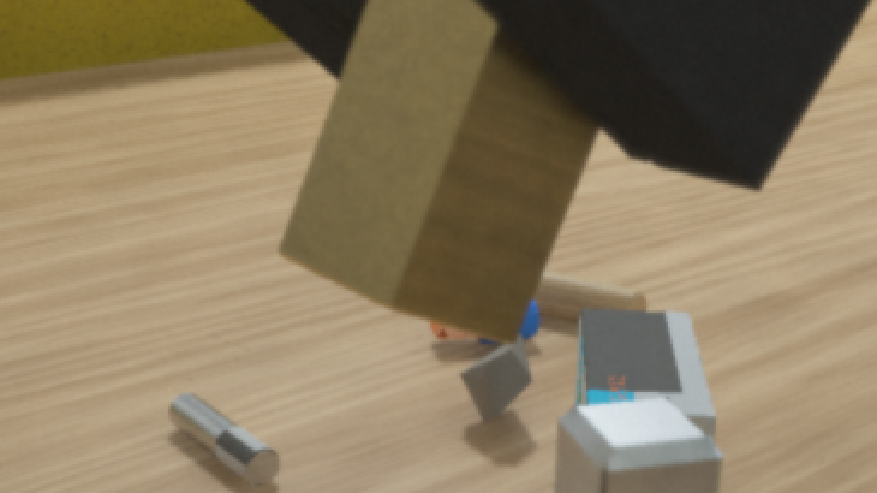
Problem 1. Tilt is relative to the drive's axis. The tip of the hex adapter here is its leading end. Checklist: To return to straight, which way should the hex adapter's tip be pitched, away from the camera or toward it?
The tip should be pitched 13° away from the camera.
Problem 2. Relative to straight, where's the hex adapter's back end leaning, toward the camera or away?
It's leaning away from the camera.
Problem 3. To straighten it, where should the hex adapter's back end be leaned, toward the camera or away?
It should be leaned toward the camera.
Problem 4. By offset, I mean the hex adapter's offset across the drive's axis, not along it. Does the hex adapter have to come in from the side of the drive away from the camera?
No
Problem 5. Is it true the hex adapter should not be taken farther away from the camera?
No
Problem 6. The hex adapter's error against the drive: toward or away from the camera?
Toward
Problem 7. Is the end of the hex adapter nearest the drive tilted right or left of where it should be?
left
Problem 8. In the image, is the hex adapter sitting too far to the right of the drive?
No
